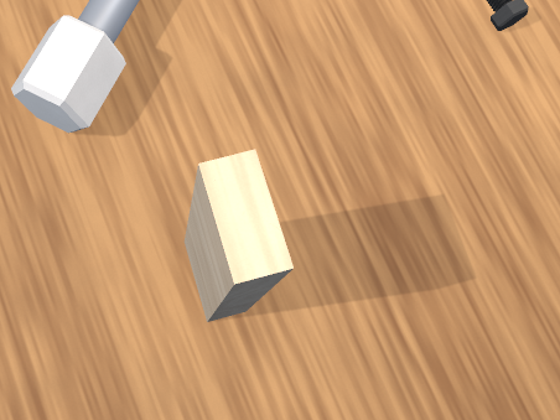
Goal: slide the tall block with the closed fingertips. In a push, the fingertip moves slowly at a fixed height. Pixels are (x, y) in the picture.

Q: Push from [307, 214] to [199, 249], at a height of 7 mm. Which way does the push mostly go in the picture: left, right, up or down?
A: left

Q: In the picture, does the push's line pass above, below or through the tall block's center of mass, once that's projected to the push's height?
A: Above it

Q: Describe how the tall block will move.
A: It slides, and turns counterclockwise by about 25° (seen from above).
